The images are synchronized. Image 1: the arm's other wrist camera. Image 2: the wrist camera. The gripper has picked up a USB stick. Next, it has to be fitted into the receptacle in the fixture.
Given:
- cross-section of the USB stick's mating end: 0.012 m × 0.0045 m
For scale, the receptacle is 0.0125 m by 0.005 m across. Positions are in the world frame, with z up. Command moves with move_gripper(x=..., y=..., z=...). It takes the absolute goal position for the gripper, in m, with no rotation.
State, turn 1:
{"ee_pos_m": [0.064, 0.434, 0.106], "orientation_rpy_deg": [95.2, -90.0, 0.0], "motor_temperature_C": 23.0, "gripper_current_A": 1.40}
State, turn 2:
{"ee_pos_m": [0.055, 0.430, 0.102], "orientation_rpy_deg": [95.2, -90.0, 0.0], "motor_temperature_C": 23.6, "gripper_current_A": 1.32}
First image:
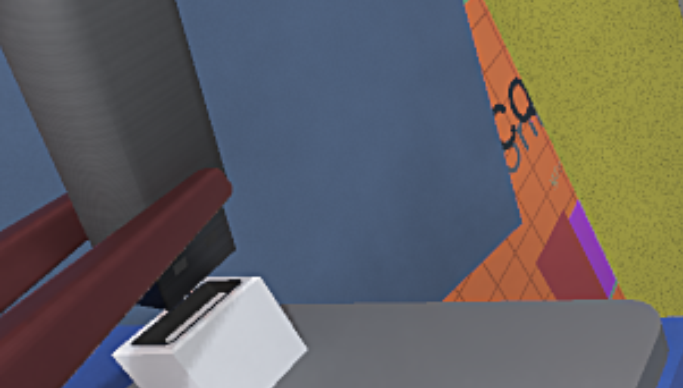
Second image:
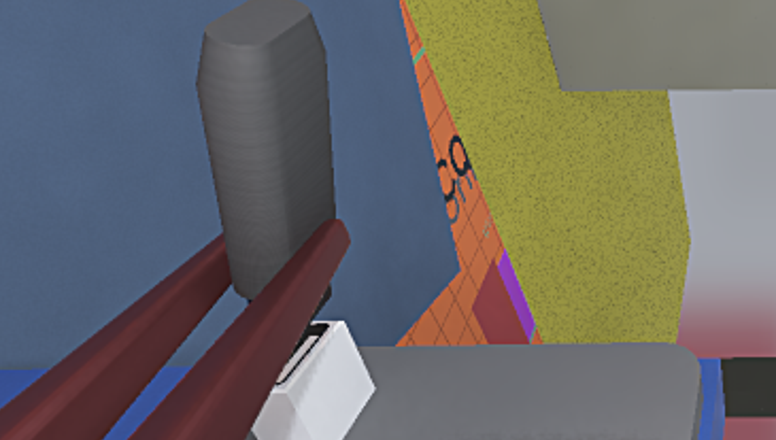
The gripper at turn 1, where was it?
[0.064, 0.434, 0.106]
